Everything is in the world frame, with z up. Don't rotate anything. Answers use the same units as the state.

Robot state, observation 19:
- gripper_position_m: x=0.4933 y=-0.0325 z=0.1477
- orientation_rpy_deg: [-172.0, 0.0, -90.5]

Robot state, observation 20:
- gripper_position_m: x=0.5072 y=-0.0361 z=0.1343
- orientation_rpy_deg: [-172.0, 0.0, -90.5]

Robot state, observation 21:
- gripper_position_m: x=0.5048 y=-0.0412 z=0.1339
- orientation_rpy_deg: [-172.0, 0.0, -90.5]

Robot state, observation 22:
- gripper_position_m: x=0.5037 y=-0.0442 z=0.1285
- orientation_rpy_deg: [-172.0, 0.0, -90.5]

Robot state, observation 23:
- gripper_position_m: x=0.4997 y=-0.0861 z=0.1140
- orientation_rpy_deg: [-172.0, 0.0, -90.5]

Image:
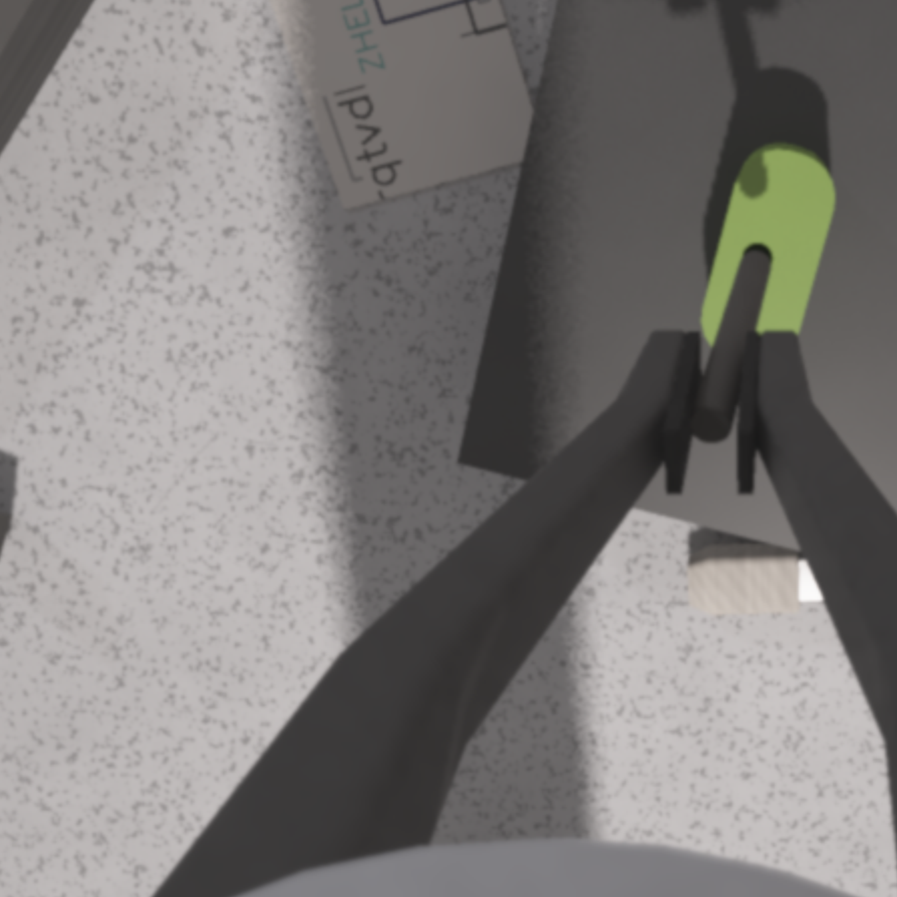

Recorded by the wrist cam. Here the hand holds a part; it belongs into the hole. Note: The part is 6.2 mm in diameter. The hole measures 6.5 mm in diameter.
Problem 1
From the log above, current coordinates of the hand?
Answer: x=0.4997 y=-0.0861 z=0.1140
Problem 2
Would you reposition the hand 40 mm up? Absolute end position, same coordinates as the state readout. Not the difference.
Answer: x=0.4997 y=-0.0861 z=0.1540
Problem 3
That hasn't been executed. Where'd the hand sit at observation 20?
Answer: x=0.5072 y=-0.0361 z=0.1343
